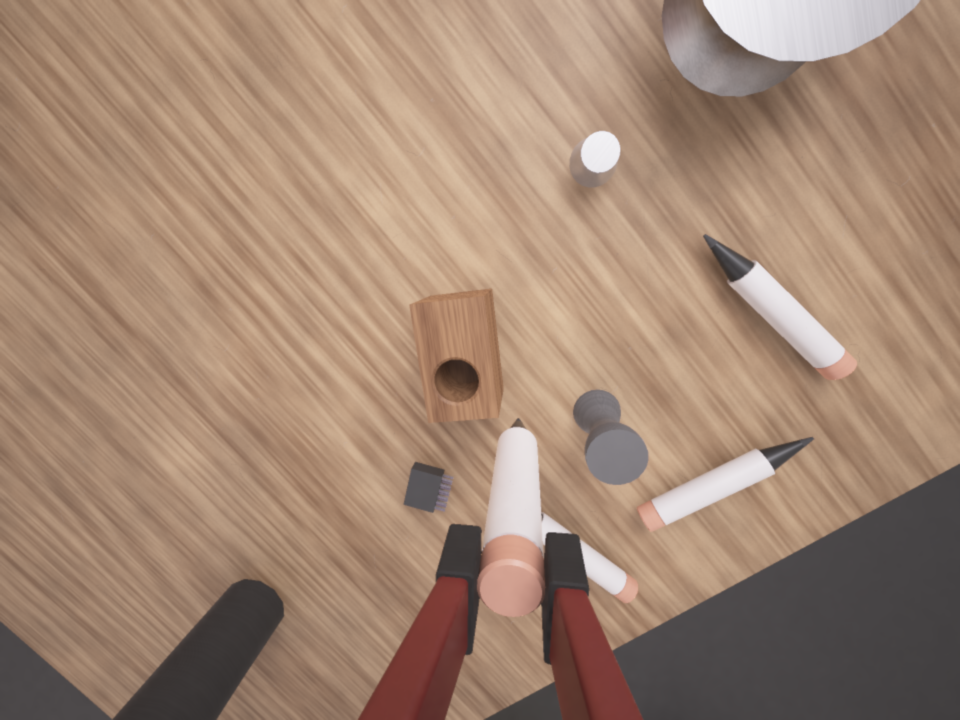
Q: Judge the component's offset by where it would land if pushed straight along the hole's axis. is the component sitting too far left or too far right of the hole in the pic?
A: too far right
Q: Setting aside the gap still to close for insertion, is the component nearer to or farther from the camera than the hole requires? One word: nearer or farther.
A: farther
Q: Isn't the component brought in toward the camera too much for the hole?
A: No
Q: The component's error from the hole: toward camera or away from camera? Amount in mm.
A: Away from camera, 6.6 mm.
